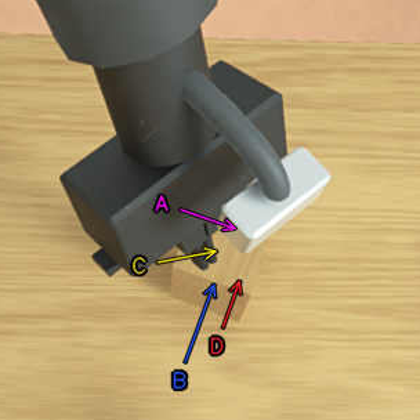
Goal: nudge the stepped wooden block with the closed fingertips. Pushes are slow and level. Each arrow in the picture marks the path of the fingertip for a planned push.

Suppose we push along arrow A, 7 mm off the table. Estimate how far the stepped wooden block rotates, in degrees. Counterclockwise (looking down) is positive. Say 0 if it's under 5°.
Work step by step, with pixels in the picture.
The push goes from [180, 209] to [234, 228].
In the picture, it goes mostly right.
The center of mass is at [218, 266]. Projected to the push's height, it's at [216, 275].
The push's line passes above the center of mass.
Pushing right, above the center of mass, turns it clockwise.
Answer: -31
